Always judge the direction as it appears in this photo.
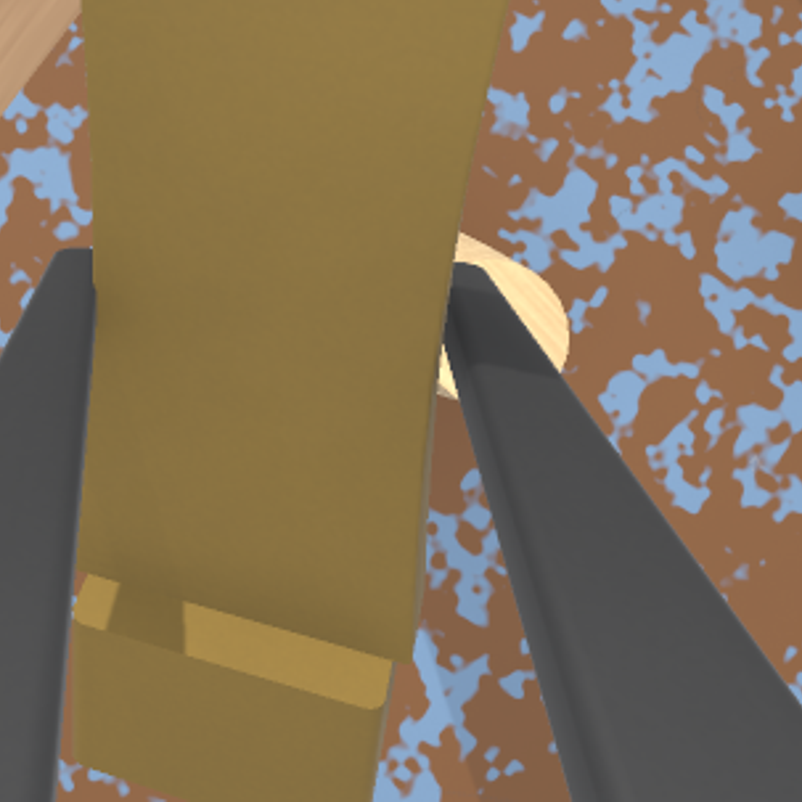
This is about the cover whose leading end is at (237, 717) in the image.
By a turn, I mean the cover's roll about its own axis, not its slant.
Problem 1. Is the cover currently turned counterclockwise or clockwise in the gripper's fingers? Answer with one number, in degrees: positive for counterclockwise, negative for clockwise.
-16
